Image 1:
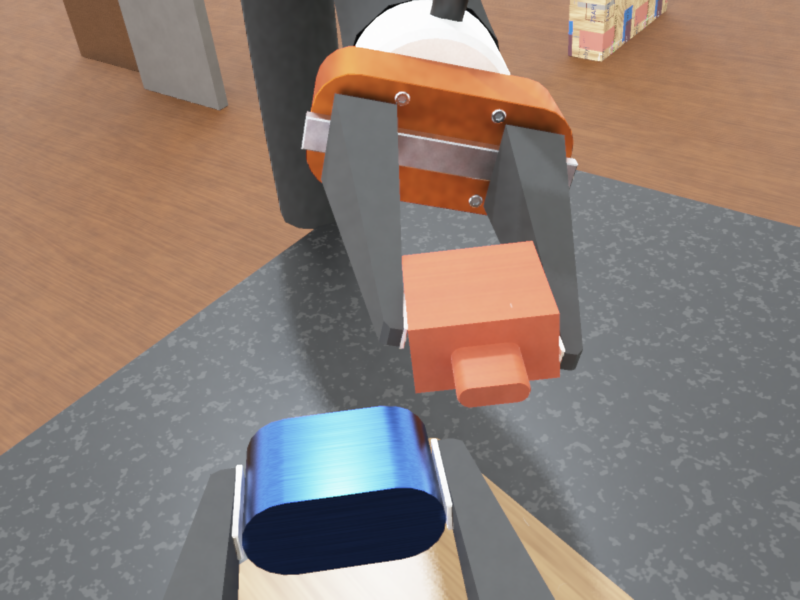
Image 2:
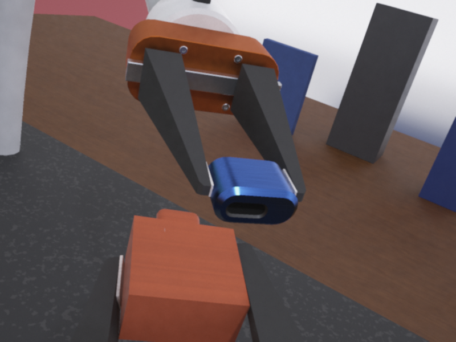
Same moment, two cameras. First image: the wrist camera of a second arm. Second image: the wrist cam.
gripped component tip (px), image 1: [494, 395]
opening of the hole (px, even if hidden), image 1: [360, 439]
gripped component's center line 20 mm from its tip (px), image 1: [482, 340]
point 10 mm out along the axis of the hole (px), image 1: [356, 408]
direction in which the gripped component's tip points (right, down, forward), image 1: [0.04, 0.53, -0.85]
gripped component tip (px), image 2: [177, 216]
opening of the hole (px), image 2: [247, 210]
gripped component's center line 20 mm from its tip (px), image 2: [180, 253]
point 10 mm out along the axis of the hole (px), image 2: [253, 226]
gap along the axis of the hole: 7.3 mm
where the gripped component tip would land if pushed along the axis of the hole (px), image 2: [175, 204]
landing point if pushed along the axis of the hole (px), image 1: [502, 417]
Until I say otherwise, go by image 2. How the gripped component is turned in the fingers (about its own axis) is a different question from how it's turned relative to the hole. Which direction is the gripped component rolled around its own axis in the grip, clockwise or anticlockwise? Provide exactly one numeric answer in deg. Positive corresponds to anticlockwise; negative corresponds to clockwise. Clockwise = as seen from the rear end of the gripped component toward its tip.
-17
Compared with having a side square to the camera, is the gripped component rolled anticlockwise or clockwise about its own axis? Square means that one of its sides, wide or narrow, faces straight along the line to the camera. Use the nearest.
clockwise
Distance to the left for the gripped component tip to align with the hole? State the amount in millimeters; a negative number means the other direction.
-25.7
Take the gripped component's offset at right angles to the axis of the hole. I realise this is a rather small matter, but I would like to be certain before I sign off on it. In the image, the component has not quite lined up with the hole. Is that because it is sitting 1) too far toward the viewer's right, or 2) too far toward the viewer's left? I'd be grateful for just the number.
2
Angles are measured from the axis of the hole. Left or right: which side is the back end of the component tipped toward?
Left
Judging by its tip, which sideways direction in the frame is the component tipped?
Right
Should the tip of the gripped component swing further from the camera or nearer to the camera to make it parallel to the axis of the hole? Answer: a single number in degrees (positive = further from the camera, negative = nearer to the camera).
-3
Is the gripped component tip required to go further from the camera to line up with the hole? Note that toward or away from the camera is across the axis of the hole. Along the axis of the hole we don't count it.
yes
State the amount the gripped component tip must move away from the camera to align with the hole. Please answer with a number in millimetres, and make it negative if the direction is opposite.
12.9
